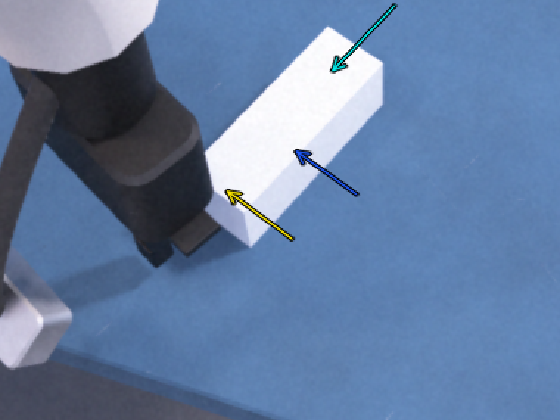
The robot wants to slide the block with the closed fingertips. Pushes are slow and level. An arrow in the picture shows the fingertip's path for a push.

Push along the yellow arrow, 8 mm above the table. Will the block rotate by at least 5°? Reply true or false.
true

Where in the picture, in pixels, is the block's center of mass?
(289, 135)
